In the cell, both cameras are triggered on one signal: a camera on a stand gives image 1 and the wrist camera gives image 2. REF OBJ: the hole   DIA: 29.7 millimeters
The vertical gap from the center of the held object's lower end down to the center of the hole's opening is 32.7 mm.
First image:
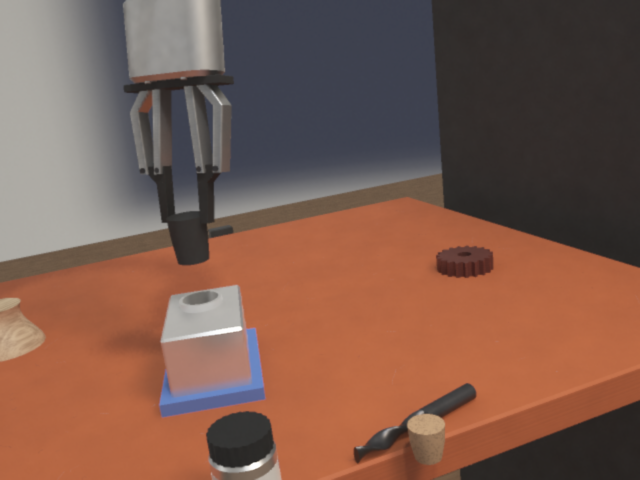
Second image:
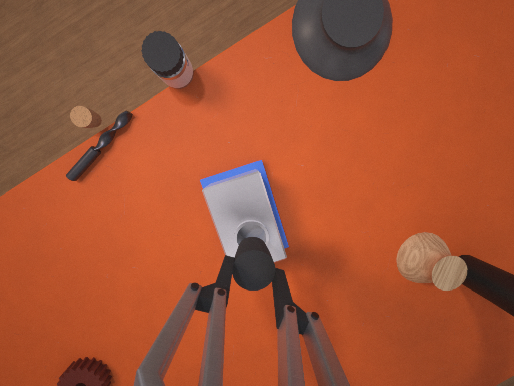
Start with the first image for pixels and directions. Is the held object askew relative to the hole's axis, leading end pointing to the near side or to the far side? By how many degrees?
0 deg
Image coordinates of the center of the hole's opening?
[200, 297]
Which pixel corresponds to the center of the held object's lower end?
[193, 260]
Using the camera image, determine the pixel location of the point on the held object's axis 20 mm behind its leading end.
[189, 236]
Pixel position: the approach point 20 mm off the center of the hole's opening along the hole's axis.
[196, 275]
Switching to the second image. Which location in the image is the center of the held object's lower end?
[252, 250]
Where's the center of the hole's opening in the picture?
[251, 238]
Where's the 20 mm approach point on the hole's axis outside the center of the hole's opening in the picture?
[251, 245]
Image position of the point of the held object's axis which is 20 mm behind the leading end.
[253, 260]
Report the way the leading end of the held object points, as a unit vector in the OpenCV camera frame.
[-0.05, -0.15, 0.99]
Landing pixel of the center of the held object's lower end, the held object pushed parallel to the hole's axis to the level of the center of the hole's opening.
[251, 238]
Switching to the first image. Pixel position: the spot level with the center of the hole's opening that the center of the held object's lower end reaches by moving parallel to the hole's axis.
[200, 297]
